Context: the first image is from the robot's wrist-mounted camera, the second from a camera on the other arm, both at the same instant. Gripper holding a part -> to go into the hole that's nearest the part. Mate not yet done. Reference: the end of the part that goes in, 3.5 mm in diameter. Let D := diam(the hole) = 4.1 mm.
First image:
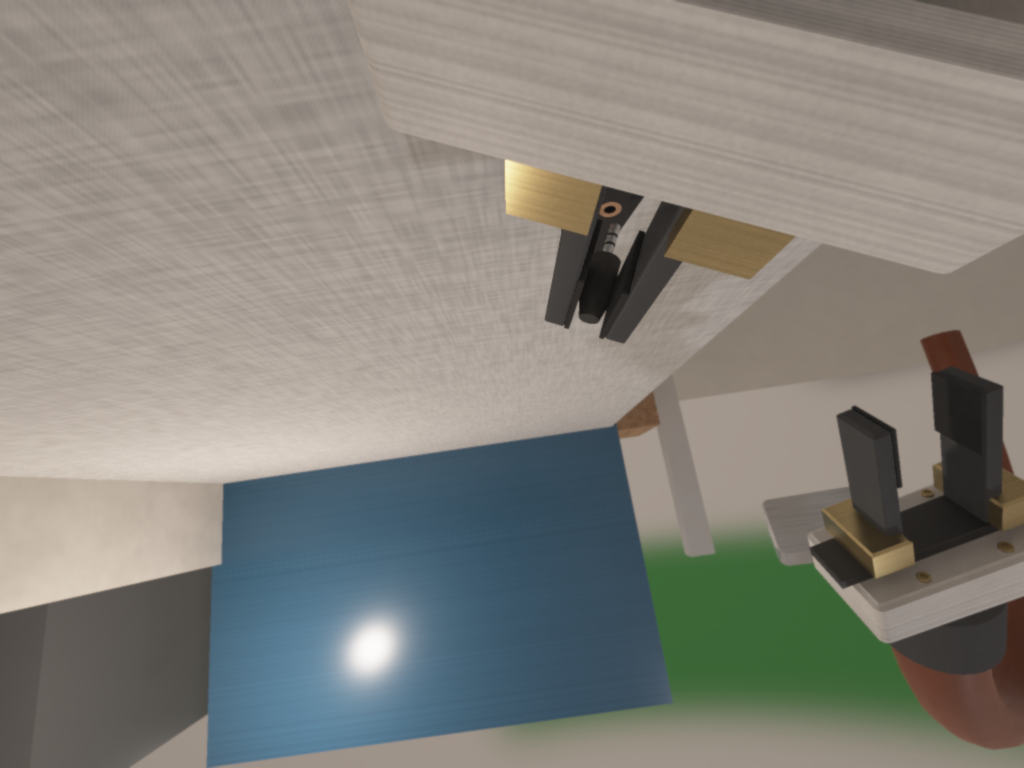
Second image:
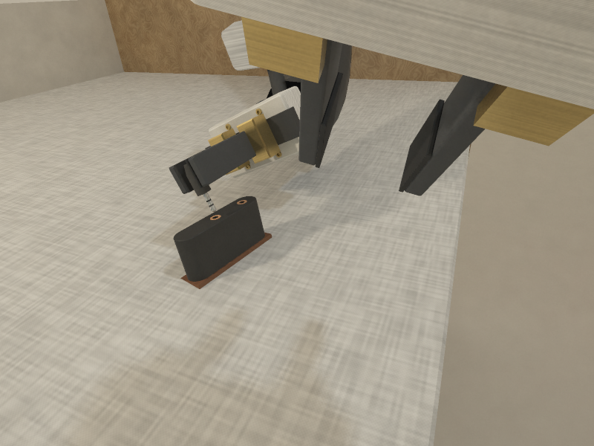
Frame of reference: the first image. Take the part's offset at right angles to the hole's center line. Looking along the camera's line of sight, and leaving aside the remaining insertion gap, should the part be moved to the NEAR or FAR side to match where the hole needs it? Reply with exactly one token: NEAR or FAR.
NEAR
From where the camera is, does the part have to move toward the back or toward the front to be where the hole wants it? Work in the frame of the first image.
front
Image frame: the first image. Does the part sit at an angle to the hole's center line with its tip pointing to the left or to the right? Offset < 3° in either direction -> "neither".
right
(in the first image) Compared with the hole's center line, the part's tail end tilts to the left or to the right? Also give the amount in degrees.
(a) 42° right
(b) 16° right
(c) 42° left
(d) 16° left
d
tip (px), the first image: [615, 225]
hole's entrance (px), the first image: [609, 209]
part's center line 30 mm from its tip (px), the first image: [593, 303]
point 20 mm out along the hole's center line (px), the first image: [612, 262]
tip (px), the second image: [214, 211]
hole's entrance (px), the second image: [215, 217]
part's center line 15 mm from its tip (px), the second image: [203, 191]
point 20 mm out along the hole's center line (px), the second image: [207, 190]
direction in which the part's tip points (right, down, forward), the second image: [0.42, 0.86, 0.28]
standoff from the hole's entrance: 5.4 mm
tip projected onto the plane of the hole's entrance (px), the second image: [216, 218]
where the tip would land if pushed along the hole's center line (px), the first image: [614, 211]
